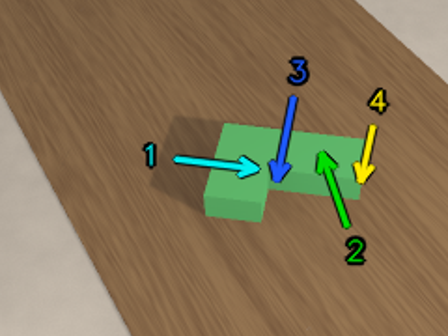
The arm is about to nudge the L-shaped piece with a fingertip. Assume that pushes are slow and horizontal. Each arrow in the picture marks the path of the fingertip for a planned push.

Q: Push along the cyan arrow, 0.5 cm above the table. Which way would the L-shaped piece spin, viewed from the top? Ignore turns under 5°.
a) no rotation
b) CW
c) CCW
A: a
